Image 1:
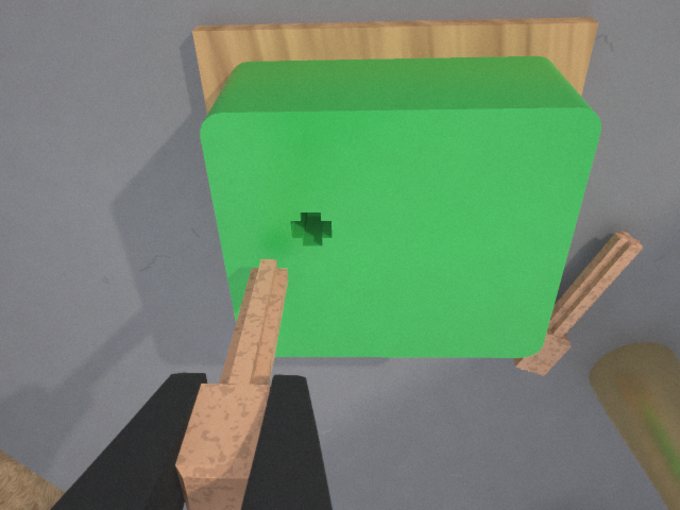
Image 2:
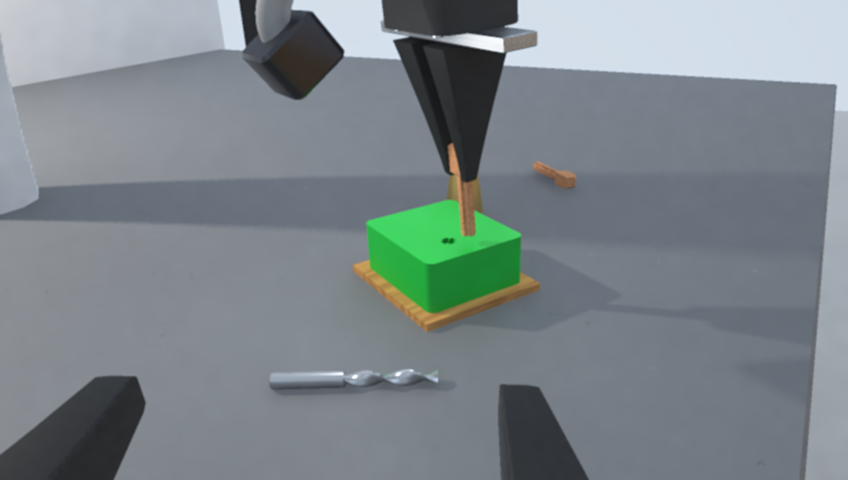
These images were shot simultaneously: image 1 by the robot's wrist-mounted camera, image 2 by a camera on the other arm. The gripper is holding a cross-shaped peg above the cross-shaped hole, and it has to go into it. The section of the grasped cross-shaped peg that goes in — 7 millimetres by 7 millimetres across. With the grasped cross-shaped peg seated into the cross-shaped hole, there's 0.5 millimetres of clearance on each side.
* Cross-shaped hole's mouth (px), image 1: [311, 229]
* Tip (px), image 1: [270, 272]
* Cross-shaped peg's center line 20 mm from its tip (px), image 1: [254, 340]
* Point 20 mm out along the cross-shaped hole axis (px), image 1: [302, 296]
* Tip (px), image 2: [468, 234]
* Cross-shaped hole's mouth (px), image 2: [448, 240]
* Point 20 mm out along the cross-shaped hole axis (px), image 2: [447, 205]
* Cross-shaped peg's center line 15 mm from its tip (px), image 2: [466, 207]
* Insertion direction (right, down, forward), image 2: [0.03, 0.91, 0.41]
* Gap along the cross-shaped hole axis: 5 mm
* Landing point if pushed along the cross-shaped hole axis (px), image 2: [468, 242]
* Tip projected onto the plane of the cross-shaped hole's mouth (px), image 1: [273, 258]
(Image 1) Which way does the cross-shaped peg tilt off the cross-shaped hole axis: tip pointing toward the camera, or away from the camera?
Away
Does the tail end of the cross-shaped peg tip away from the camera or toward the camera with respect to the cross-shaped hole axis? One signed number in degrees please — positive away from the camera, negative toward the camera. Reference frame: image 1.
-4
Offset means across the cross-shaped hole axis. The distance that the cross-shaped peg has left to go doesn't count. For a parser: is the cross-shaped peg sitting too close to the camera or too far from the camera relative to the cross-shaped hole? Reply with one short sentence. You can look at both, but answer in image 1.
It is too far from the camera.
